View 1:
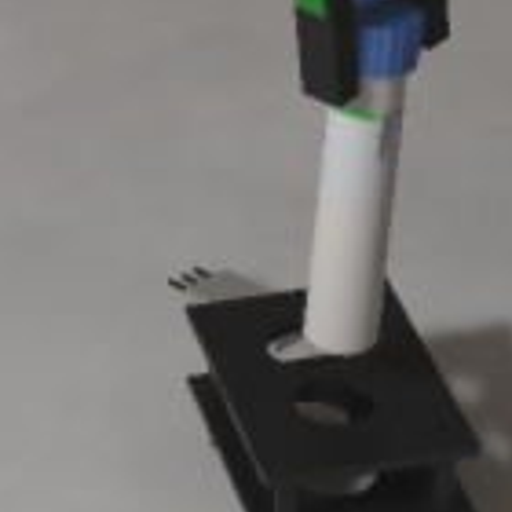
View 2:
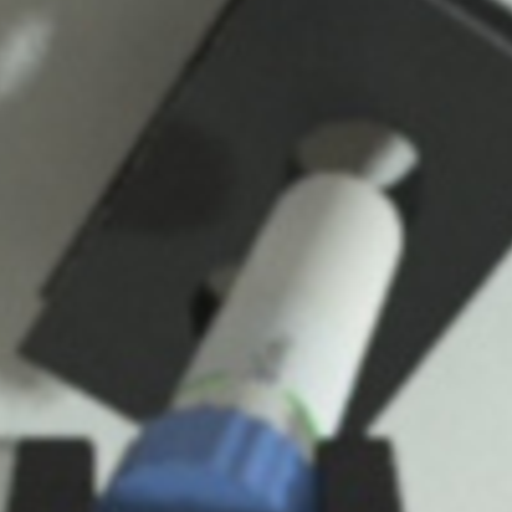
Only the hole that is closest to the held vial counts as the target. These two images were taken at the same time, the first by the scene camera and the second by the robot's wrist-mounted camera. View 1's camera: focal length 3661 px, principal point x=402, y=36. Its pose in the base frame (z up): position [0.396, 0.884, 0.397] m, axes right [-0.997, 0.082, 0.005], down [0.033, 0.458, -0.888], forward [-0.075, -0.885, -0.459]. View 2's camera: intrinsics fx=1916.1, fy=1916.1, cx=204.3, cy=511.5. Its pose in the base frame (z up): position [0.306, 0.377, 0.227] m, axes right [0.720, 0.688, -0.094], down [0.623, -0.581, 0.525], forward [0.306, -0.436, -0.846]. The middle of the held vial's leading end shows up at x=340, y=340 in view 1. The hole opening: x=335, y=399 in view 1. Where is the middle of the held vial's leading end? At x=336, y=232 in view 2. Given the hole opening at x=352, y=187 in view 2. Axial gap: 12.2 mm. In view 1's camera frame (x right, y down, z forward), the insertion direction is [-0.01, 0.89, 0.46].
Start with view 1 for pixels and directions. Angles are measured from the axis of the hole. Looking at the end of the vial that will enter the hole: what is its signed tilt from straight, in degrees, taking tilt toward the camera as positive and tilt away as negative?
5°
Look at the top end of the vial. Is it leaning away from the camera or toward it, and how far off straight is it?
Away from the camera, 5 degrees
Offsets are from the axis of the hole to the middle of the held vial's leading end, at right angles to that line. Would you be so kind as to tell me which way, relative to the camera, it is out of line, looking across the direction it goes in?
Away from the camera
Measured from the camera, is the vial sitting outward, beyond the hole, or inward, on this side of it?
Outward
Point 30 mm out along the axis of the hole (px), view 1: x=335, y=259
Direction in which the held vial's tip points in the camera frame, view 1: [-0.10, 0.92, 0.37]
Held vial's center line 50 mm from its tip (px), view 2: x=233, y=462
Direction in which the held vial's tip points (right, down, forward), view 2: [0.23, -0.50, 0.83]
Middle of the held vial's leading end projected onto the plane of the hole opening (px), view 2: x=340, y=187
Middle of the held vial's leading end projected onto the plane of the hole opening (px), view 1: x=340, y=396
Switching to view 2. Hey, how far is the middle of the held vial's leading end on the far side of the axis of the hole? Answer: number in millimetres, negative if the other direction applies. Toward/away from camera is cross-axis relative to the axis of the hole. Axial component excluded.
0.1
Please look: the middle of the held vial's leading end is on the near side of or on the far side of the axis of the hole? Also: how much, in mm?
Far side, 0.1 mm
